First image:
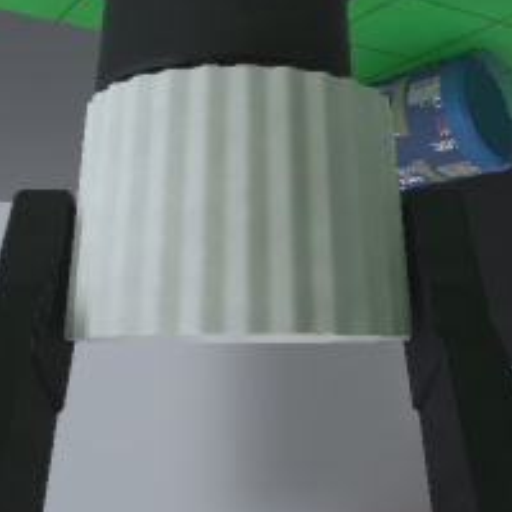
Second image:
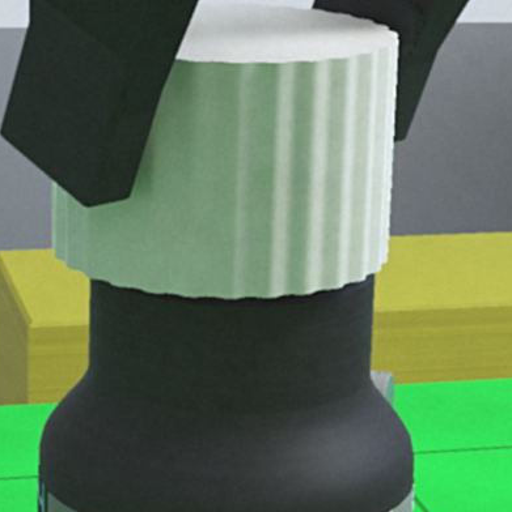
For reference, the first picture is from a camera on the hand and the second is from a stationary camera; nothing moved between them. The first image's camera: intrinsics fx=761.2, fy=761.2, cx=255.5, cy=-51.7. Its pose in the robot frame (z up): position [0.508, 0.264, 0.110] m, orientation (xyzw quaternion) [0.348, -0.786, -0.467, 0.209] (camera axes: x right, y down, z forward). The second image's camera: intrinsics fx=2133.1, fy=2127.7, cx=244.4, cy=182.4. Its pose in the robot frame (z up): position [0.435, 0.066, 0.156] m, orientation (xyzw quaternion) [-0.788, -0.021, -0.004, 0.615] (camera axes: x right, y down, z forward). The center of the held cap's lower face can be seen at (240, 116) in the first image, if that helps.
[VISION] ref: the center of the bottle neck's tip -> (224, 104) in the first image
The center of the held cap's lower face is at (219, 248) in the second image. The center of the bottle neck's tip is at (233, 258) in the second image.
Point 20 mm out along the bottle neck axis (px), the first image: (222, 245)
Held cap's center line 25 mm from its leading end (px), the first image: (239, 299)
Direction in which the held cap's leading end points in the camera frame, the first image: [0.00, -0.88, 0.48]
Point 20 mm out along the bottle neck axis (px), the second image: (237, 114)
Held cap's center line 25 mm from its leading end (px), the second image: (225, 66)
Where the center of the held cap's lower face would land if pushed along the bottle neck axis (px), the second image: (219, 261)
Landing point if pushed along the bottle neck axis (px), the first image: (240, 104)
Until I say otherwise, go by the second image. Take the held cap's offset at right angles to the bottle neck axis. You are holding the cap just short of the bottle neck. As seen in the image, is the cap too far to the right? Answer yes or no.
No
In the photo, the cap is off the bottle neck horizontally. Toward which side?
The left side
